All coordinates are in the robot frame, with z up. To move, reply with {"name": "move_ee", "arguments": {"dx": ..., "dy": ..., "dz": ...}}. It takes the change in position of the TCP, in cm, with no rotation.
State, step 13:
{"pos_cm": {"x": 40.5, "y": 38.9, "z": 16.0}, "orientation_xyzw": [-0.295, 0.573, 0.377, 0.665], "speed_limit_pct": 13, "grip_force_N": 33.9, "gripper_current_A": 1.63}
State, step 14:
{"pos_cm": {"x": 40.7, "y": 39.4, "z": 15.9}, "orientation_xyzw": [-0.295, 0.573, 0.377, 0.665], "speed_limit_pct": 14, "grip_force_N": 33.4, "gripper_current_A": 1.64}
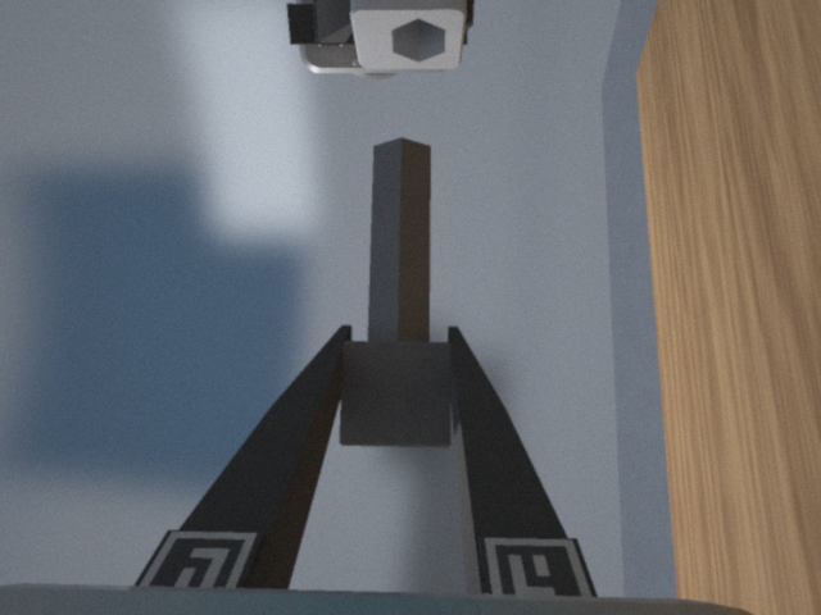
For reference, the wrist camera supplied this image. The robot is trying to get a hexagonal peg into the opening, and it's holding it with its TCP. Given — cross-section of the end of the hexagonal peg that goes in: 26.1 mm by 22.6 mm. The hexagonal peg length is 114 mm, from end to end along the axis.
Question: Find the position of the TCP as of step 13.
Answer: {"x": 40.5, "y": 38.9, "z": 16.0}
